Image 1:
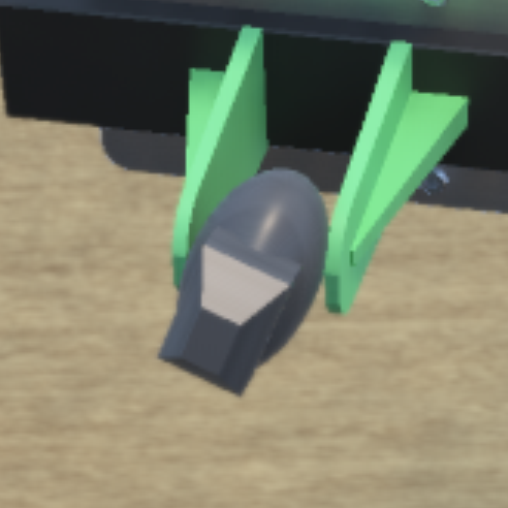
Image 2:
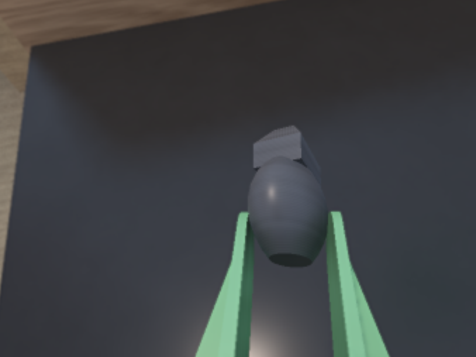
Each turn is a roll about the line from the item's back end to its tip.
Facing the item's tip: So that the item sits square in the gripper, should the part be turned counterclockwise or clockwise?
counterclockwise
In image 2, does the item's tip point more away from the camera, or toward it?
away
